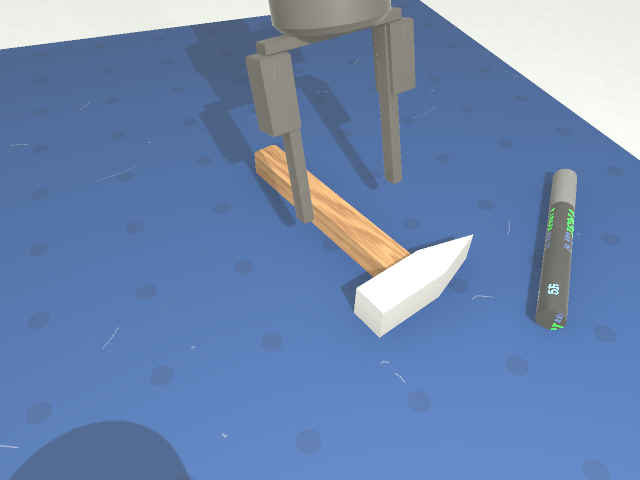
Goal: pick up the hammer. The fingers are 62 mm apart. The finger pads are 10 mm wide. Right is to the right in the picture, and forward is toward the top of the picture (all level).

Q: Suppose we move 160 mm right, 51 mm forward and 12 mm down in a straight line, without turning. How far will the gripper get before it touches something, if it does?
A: All the way
